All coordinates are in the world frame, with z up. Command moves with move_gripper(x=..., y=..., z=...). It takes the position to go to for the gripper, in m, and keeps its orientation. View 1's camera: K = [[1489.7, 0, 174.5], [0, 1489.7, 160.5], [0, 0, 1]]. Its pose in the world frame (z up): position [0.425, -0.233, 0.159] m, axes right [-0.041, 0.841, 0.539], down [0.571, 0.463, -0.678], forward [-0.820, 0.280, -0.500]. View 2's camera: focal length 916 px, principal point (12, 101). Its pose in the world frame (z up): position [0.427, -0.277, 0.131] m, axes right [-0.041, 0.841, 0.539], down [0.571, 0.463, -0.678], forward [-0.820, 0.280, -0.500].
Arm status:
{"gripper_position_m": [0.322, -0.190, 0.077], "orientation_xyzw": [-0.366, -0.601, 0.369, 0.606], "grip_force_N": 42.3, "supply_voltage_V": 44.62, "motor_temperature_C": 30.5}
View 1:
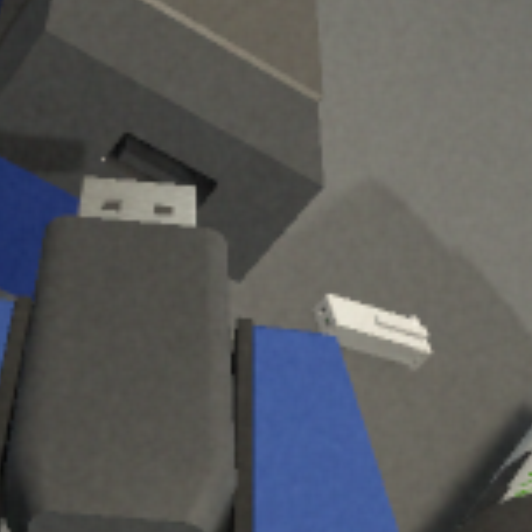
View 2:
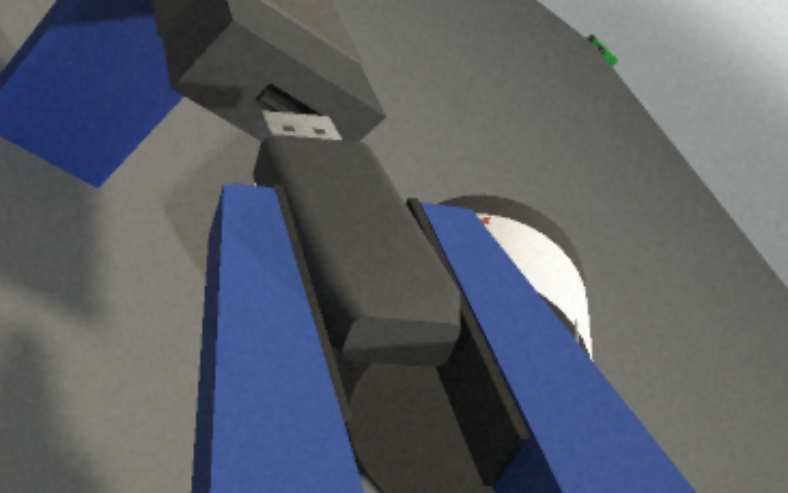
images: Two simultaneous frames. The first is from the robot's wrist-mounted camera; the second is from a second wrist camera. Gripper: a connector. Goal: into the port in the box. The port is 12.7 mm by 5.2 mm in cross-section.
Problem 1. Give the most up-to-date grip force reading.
42.3 N
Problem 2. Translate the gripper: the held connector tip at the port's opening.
move_gripper(x=0.311, y=-0.186, z=0.075)
